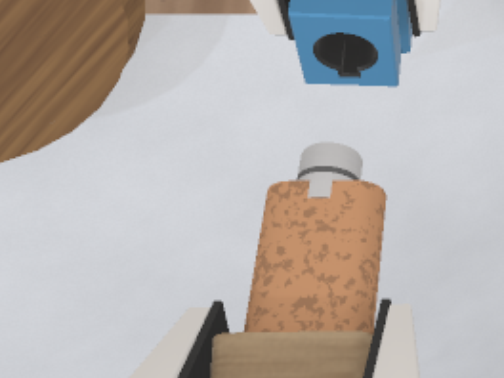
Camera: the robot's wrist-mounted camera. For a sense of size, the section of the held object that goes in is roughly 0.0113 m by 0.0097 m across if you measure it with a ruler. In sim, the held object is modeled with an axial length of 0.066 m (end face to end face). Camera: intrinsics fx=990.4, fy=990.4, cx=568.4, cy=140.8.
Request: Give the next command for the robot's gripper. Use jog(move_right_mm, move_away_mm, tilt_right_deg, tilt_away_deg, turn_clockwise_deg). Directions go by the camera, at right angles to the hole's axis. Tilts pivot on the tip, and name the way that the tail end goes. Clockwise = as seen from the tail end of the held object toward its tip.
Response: jog(0.0, -0.1, 0, 0, 5)
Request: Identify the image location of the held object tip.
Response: (332,157)
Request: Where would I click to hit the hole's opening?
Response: (345,53)
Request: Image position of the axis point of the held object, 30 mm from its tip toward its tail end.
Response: (309,335)
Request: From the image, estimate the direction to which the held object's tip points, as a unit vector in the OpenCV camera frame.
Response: [-0.02, -0.84, 0.54]
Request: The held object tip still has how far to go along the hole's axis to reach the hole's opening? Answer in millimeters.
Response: 21.0 mm
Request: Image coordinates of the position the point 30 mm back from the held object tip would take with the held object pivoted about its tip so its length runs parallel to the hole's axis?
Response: (309,335)
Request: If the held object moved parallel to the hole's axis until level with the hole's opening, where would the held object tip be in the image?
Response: (345,53)
